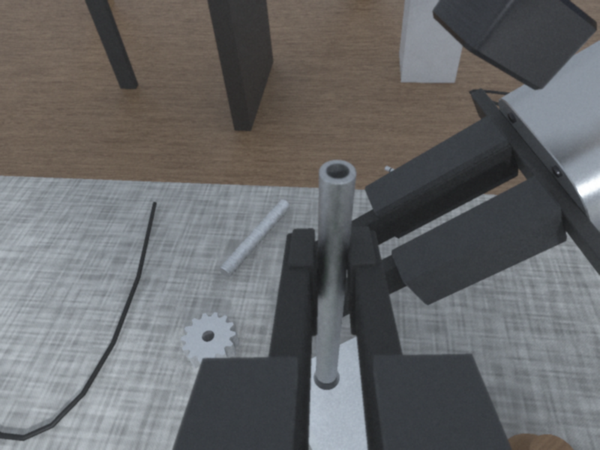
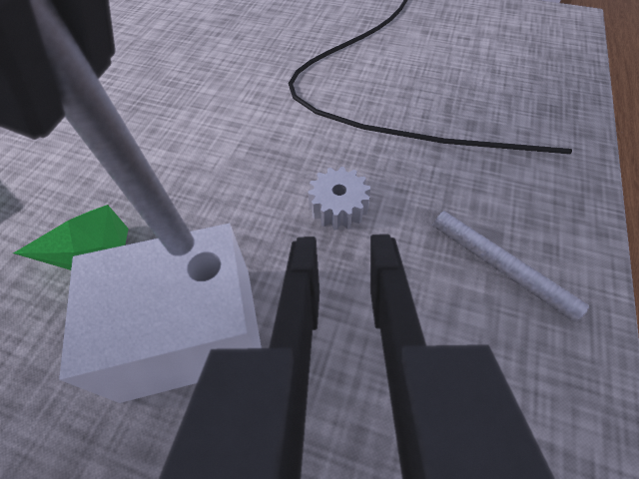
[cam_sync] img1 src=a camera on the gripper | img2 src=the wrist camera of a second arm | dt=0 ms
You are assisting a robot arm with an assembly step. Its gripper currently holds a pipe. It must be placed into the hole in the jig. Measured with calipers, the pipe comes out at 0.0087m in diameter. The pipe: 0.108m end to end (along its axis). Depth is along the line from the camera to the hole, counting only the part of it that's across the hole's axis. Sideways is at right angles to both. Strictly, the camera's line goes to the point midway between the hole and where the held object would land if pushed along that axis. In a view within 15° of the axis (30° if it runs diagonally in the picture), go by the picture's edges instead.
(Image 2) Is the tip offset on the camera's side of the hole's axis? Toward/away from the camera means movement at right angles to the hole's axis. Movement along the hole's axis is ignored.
No
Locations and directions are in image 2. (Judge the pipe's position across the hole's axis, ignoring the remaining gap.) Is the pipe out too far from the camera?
Yes
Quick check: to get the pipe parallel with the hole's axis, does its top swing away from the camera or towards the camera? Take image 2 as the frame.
Away
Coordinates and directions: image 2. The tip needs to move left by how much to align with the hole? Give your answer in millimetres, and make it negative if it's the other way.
-2.7
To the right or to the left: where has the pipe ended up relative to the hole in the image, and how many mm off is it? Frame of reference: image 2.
To the left, 2.7 mm
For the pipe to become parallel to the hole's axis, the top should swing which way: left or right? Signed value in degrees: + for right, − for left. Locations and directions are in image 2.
1
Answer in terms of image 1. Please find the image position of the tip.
[326, 373]
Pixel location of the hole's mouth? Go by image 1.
[326, 377]
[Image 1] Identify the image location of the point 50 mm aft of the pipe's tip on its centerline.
[330, 306]
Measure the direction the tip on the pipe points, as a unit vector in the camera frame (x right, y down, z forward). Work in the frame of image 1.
[0.01, 0.68, 0.74]
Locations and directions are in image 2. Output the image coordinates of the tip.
[180, 243]
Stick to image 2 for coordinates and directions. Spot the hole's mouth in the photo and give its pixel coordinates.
[204, 266]
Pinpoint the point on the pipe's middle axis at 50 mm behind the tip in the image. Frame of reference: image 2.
[98, 123]
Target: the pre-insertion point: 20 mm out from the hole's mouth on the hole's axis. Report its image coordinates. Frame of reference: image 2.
[185, 234]
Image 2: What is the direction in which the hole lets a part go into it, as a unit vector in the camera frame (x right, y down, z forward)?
[0.02, 0.54, 0.84]
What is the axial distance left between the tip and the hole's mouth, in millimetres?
13.4 mm
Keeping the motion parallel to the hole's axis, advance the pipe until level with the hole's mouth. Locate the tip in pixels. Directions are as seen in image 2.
[193, 264]
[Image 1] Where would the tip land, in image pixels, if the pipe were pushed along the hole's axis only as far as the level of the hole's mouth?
[326, 386]
